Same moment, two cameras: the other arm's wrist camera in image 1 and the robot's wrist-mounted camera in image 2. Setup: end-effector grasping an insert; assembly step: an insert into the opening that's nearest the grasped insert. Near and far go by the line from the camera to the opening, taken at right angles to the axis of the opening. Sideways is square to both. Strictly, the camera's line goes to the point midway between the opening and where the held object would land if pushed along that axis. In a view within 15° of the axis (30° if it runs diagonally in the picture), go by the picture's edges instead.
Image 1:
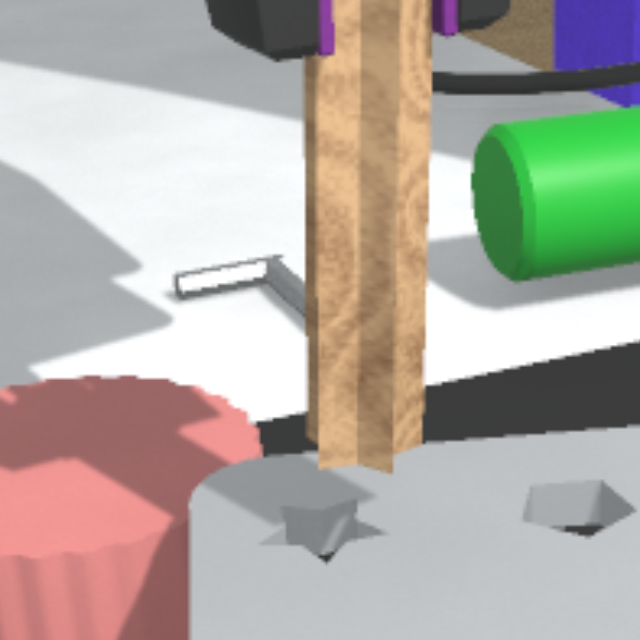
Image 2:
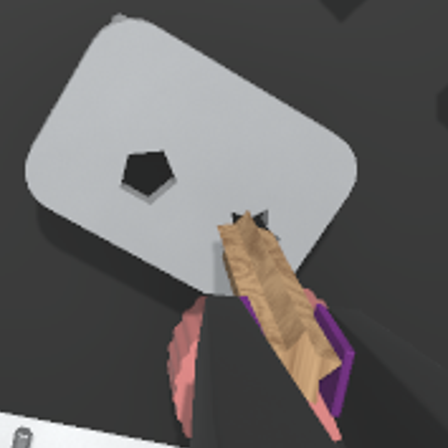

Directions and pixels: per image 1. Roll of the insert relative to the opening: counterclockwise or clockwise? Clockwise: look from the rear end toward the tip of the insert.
Counterclockwise

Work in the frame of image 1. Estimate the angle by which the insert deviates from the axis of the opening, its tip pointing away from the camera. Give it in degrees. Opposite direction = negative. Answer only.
-1

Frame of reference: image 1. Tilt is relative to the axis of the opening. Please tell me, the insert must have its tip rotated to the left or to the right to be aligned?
To the right.

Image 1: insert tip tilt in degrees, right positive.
-3
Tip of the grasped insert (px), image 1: (362, 449)
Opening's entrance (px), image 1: (321, 528)
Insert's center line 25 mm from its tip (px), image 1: (363, 255)
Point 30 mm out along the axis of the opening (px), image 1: (307, 305)
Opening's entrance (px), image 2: (251, 234)
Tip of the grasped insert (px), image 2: (242, 237)
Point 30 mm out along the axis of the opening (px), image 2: (276, 279)
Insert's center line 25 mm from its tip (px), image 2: (258, 274)
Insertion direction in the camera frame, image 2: [-0.03, -0.28, 0.96]
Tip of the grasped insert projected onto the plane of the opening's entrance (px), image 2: (235, 222)
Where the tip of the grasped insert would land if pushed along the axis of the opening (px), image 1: (365, 526)

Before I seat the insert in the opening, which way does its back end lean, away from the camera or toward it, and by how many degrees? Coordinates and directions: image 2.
Toward the camera, by 2 degrees.
